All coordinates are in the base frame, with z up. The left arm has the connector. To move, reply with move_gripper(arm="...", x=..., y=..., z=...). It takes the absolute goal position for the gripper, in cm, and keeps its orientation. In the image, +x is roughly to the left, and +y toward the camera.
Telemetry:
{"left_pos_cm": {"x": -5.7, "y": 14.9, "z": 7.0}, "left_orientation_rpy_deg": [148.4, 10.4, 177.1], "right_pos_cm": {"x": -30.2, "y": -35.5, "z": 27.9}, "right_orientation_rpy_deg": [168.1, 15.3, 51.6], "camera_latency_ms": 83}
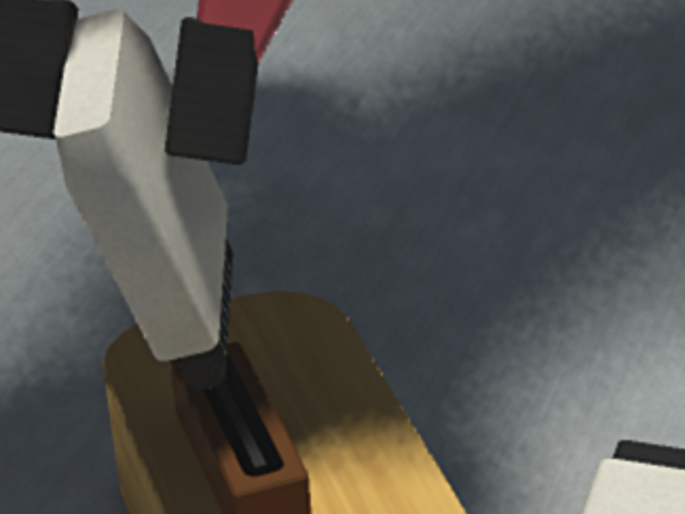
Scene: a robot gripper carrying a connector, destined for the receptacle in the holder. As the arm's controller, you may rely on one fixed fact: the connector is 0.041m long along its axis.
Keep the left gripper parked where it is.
move_gripper(arm="left", x=-5.7, y=14.9, z=7.0)
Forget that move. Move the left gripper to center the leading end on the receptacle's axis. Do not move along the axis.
move_gripper(arm="left", x=-5.9, y=15.5, z=7.0)
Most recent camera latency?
83 ms
